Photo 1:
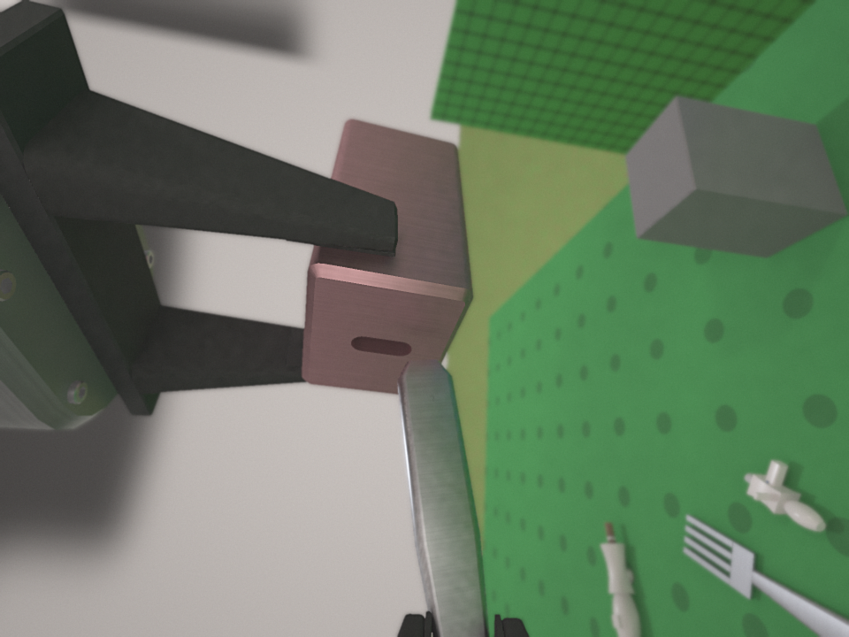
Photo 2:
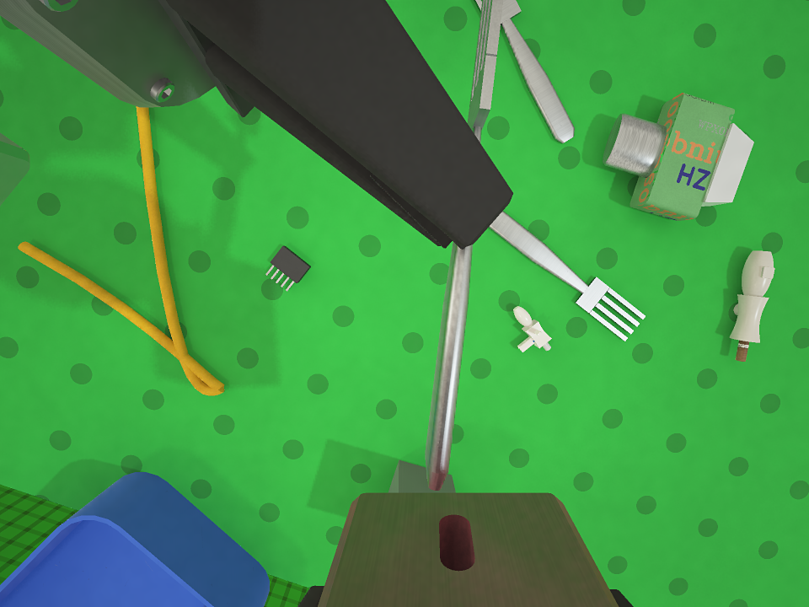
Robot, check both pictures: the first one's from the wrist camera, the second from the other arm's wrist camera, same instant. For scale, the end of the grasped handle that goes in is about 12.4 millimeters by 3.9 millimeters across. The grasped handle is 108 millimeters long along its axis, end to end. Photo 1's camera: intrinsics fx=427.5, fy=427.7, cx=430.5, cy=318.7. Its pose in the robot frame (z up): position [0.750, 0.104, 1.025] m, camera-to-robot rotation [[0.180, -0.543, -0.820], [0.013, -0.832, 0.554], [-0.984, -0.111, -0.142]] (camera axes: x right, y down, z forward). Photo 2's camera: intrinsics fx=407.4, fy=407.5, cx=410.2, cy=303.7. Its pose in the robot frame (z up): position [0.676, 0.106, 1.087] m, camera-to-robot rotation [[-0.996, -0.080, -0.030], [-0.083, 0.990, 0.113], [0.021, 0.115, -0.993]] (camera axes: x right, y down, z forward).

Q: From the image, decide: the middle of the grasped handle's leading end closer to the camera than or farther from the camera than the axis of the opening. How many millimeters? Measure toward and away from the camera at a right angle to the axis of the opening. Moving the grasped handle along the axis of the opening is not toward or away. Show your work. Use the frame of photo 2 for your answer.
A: Photo 2: leading end at (433, 482), opening at (455, 540)
Photo 1: leading end at (422, 362), opening at (381, 346)
Let g be the gap along the axis, d the offset away from photo 2's camera, and s the offset to the right in photo 2
s ≈ -3.9 mm
In photo 2 it looks 9.5 mm out along the axis: 0.8 g + 0.59 d + 0.02 s = 9.5
In photo 1 it looks 9.3 mm across the axis (right is positive): 0.99 d - 0.14 s = 9.3
Solving: g = 5.5 mm, d = 8.8 mm
Answer: 8.8 mm farther

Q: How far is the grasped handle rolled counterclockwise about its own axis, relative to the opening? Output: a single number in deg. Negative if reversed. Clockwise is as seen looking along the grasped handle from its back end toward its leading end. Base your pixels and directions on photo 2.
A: 4

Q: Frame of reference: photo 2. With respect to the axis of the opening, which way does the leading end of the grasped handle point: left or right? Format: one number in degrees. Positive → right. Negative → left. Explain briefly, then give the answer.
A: Leading end at (433, 482)
50 mm back along its center line: (463, 231)
If it were straight, that would be at (426, 222)
The difference has a component of 37.8 px right
At about 5.24 px/mm, that's 37.8 / 5.24 = 7.2 mm
Its back end leans asin(7.2 / 50) = 8° that way, so its leading end points left
Answer: -8

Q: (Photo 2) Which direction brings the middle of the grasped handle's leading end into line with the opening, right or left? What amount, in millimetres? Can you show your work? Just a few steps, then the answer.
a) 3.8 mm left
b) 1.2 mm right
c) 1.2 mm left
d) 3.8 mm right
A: Leading end at (433, 482), opening at (455, 540)
Gap along the axis ≈ 5.4 mm
Pushed straight in, it lands at (434, 508)
Its miss has a component of 20.8 px left
Scale that way ≈ 5.41 px/mm
Offset = 20.8 / 5.41 = 3.8 mm
Answer: d

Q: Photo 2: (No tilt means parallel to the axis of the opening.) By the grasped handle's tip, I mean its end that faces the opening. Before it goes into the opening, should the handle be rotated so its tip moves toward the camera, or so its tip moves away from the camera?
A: It should be rotated so its tip moves away from the camera.

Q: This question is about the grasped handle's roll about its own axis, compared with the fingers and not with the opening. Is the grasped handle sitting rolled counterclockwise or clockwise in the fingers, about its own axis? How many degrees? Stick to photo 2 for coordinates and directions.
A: 13° clockwise
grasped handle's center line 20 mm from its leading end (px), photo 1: (435, 454)
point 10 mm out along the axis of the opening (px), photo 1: (378, 383)
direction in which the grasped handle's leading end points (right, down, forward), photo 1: [-0.14, -0.86, 0.48]
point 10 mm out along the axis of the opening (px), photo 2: (454, 485)
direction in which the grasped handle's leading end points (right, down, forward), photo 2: [-0.13, 0.99, -0.05]
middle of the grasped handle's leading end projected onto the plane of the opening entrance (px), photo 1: (422, 342)

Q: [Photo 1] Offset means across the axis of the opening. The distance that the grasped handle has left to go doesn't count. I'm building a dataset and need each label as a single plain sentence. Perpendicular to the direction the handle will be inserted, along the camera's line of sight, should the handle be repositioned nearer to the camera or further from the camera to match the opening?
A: It should be repositioned further from the camera.
